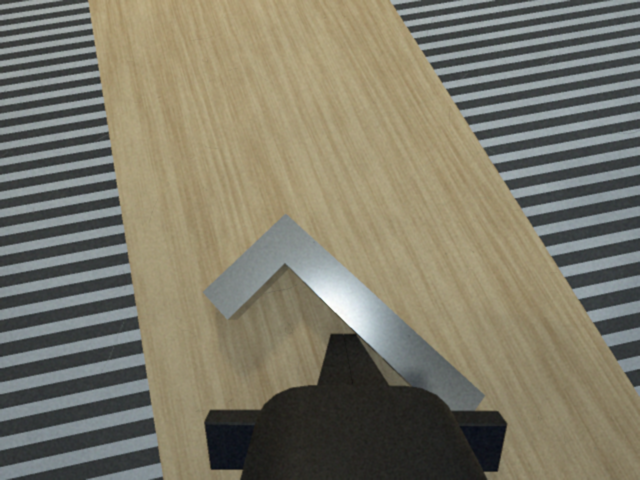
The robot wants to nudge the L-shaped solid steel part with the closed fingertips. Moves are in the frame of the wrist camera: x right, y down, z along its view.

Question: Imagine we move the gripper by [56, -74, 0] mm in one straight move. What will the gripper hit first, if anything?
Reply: The L-shaped solid steel part

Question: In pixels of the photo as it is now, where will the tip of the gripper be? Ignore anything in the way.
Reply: [447, 208]

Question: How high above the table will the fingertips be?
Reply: 27 mm
